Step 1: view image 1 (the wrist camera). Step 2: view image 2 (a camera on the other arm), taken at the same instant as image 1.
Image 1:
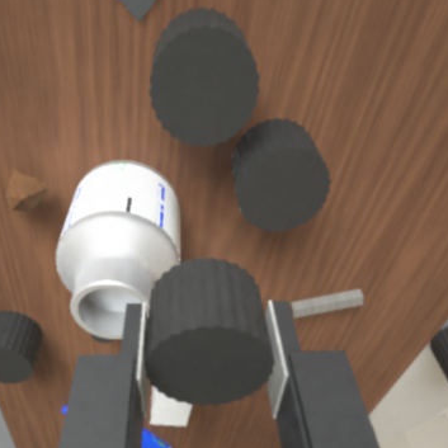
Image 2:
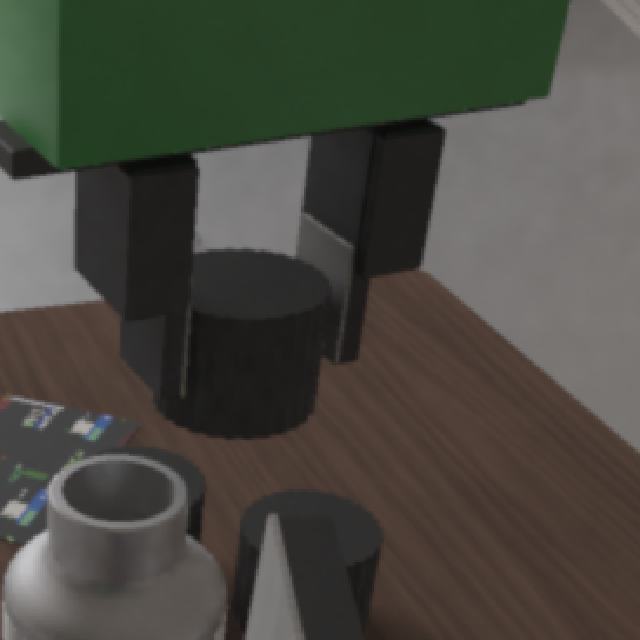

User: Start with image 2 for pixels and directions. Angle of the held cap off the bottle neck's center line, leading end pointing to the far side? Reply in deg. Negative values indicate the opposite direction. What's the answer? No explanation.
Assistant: -0.4

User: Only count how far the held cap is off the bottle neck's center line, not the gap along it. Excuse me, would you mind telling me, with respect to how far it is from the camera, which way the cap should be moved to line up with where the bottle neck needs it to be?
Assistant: Nearer the camera

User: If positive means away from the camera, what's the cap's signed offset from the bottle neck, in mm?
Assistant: +29.5 mm
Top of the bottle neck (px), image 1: (111, 313)
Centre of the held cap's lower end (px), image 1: (204, 302)
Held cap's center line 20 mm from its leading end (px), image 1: (207, 344)
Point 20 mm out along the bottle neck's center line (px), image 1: (105, 352)
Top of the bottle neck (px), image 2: (118, 490)
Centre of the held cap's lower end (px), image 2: (232, 398)
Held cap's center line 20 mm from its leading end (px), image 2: (239, 323)
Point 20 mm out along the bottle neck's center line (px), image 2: (121, 415)
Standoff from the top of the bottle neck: 9.2 mm
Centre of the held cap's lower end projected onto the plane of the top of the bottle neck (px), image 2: (229, 431)
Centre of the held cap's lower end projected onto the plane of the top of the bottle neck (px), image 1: (203, 284)
